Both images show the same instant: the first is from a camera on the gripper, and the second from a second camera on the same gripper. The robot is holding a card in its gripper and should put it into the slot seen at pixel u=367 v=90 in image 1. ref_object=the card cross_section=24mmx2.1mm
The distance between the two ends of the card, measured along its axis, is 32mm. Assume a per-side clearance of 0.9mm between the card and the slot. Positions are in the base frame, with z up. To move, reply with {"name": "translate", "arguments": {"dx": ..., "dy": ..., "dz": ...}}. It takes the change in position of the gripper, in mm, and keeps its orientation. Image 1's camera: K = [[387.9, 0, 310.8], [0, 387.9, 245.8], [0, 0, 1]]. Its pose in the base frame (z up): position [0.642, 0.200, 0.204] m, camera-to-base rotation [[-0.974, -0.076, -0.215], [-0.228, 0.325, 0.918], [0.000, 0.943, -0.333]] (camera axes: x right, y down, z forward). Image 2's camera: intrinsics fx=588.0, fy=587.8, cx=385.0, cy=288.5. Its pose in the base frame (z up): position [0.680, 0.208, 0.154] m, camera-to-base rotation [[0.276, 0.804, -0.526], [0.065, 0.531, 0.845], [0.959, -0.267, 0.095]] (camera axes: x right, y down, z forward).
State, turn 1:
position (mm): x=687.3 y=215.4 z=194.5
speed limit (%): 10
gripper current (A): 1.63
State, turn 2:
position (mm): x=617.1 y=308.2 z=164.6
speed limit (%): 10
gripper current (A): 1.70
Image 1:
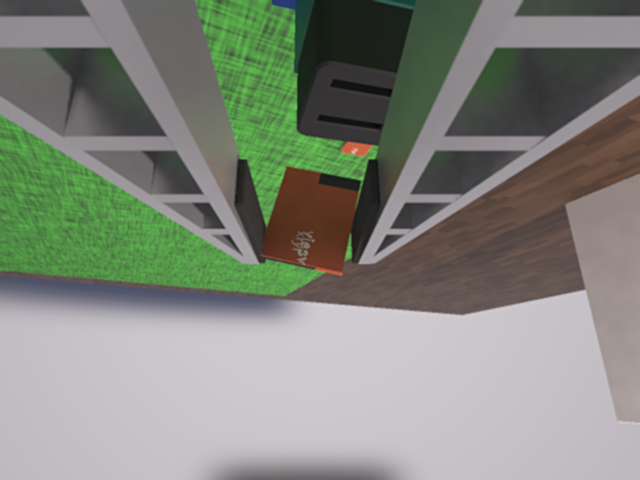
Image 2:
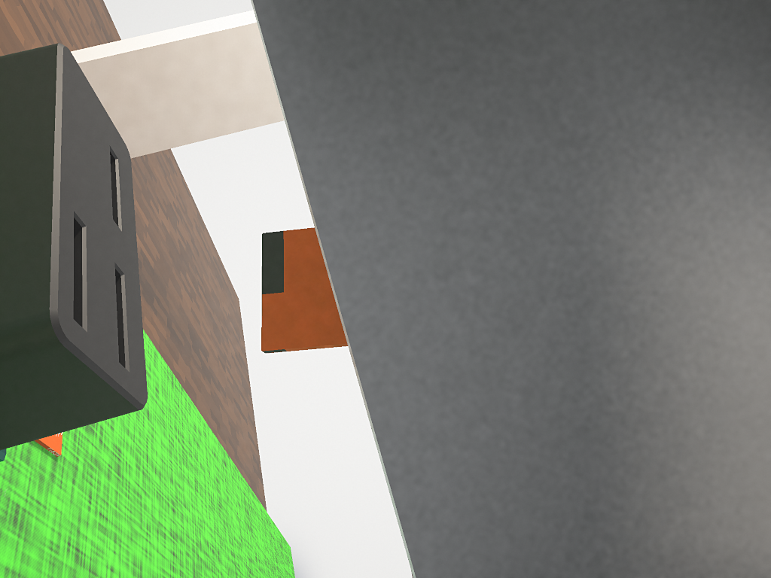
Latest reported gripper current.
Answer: 1.70 A
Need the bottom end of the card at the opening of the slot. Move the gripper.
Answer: {"name": "translate", "arguments": {"dx": -15.4, "dy": -2.4, "dz": -34.0}}
